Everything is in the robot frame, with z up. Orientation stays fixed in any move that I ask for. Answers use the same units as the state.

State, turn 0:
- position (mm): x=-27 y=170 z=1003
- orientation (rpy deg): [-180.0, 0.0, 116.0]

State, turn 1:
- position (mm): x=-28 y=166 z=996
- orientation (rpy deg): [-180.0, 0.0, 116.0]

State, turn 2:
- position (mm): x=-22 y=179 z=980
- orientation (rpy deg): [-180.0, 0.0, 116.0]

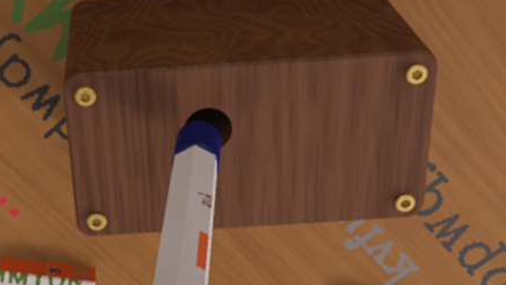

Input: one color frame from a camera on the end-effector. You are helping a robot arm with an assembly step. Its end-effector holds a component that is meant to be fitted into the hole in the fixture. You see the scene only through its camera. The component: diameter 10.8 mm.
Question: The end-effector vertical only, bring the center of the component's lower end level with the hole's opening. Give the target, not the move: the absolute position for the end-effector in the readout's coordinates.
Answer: x=-22 y=179 z=972
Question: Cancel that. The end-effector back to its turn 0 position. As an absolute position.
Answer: x=-27 y=170 z=1003
